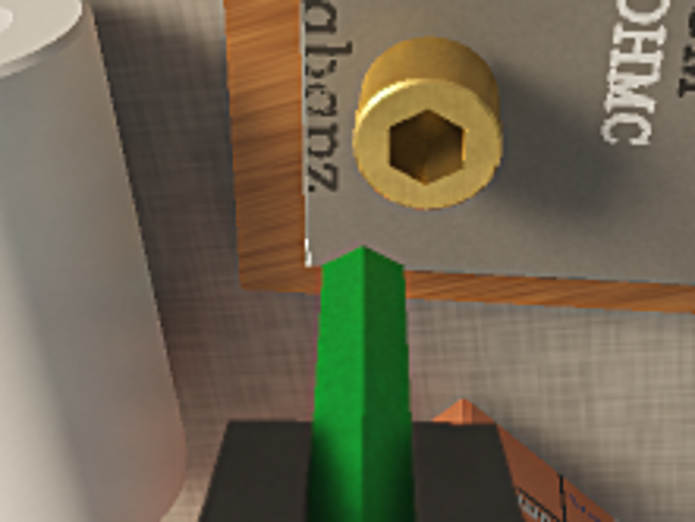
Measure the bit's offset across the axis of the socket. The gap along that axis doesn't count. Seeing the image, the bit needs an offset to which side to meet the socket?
The right

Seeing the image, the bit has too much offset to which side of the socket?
The left

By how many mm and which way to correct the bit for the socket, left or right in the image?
5 mm right

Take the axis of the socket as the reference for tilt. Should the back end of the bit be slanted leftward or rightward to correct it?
It should be slanted leftward.

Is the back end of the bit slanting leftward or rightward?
It slants rightward.

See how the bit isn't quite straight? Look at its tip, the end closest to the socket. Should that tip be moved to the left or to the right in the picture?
Right

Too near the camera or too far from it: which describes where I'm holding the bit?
Too far from it.

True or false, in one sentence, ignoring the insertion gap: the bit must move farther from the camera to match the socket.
False, it must not move farther from the camera.
